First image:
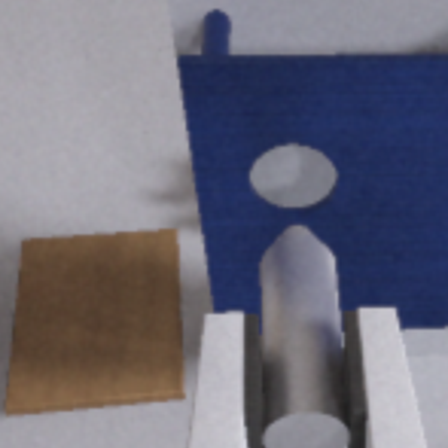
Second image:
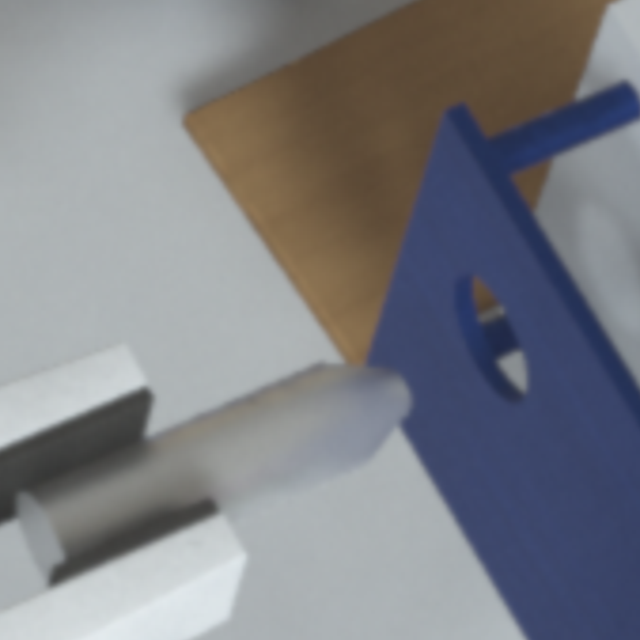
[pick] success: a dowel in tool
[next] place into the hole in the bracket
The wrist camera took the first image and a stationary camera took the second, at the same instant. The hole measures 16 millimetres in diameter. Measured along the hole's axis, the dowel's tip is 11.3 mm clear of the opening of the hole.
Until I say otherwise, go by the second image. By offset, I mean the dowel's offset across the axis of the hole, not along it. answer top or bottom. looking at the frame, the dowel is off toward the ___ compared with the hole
bottom
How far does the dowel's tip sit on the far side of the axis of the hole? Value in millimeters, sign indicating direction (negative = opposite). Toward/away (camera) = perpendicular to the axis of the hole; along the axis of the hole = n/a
3.0
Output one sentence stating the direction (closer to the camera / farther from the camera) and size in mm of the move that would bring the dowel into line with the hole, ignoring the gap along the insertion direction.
Move it 3.0 mm closer to the camera.
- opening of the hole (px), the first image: (293,181)
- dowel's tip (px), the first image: (296,236)
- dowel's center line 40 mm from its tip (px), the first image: (305,409)
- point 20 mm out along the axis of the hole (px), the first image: (297,255)
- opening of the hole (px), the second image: (489,338)
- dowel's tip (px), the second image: (399,389)
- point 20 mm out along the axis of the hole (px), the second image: (336,405)
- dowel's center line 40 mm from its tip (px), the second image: (88,525)
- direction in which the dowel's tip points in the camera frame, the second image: [0.89, -0.35, 0.28]
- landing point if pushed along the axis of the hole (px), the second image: (485,351)
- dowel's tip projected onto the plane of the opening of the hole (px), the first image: (295,195)
